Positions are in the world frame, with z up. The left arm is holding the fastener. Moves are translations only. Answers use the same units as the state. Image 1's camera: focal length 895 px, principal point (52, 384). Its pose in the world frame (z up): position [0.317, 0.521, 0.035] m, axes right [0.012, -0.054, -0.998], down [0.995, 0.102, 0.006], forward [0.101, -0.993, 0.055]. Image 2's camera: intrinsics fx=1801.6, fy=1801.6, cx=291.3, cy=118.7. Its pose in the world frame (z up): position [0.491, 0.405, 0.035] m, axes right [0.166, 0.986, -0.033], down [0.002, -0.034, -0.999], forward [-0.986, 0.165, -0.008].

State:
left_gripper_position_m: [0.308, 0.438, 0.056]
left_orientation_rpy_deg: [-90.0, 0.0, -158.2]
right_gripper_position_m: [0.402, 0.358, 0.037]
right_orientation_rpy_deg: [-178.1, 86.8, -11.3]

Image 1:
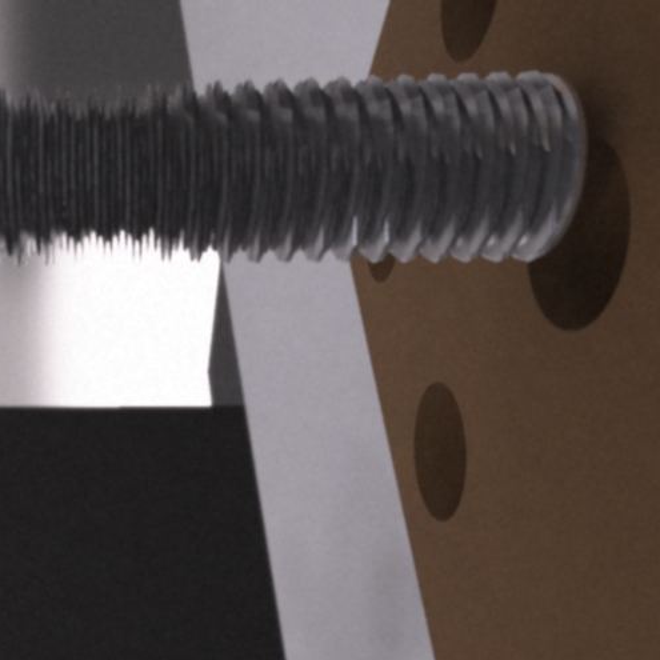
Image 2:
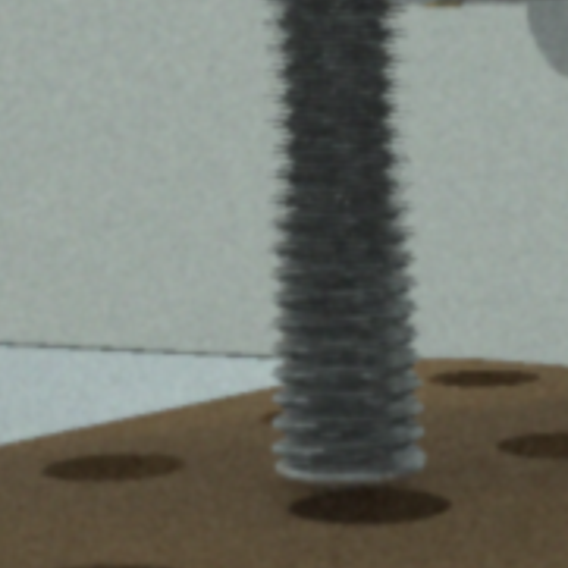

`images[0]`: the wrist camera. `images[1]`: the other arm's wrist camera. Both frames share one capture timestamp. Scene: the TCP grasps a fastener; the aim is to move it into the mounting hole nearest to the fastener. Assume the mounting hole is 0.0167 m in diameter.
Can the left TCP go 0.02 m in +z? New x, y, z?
[0.308, 0.438, 0.076]
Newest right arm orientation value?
[-178.1, 86.8, -11.3]
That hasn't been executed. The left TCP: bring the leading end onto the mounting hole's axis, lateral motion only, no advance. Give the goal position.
[0.314, 0.439, 0.056]
